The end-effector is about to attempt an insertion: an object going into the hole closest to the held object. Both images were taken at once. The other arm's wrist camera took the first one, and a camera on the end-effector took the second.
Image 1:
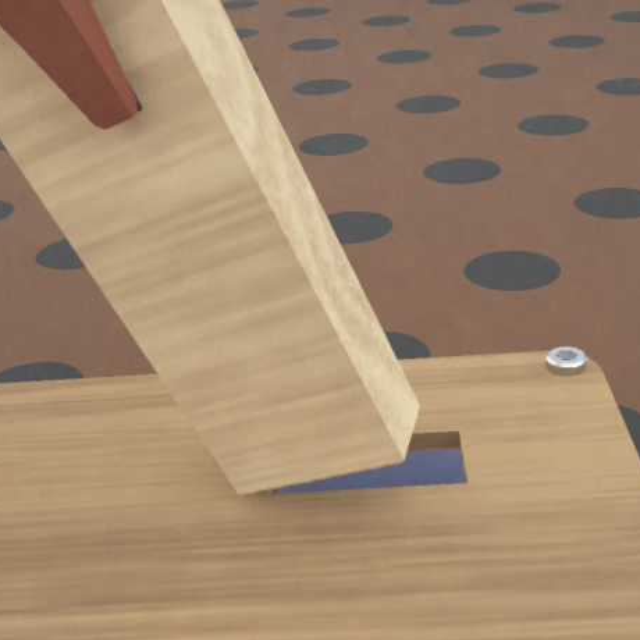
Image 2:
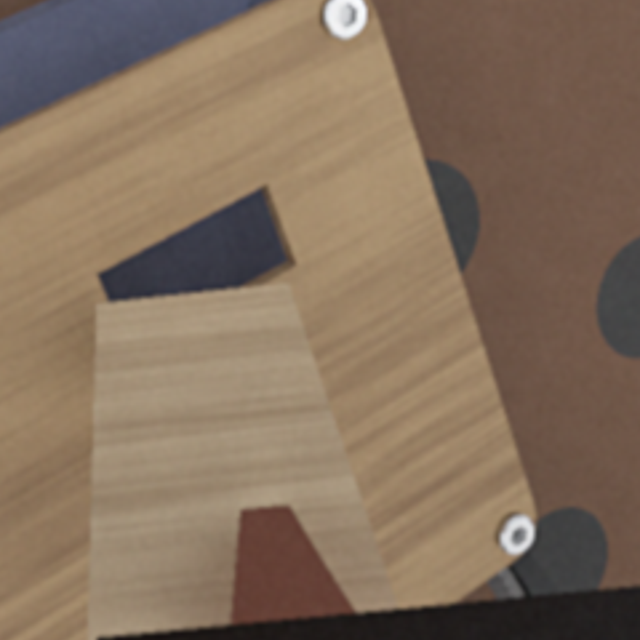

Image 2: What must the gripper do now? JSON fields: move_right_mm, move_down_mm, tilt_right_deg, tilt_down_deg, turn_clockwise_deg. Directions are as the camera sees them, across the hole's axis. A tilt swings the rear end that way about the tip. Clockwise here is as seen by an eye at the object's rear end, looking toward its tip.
{"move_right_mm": 2.7, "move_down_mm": -6.7, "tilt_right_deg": 19, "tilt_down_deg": -8, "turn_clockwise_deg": -15}
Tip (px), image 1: (332, 457)
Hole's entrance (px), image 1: (369, 461)
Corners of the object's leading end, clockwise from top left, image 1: (271, 452), (413, 419), (401, 463), (252, 493)
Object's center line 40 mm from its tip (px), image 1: (183, 201)
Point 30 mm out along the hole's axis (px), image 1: (356, 267)
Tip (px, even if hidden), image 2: (195, 328)
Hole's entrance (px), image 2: (200, 269)
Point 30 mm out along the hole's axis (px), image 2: (305, 335)
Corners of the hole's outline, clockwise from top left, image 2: (96, 274), (267, 183), (297, 265), (132, 357)
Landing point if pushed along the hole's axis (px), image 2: (182, 318)
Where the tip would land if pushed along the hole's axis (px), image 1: (334, 484)
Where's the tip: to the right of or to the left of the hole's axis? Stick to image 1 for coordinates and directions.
Left
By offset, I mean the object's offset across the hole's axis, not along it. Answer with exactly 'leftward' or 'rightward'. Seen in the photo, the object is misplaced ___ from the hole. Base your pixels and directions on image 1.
leftward
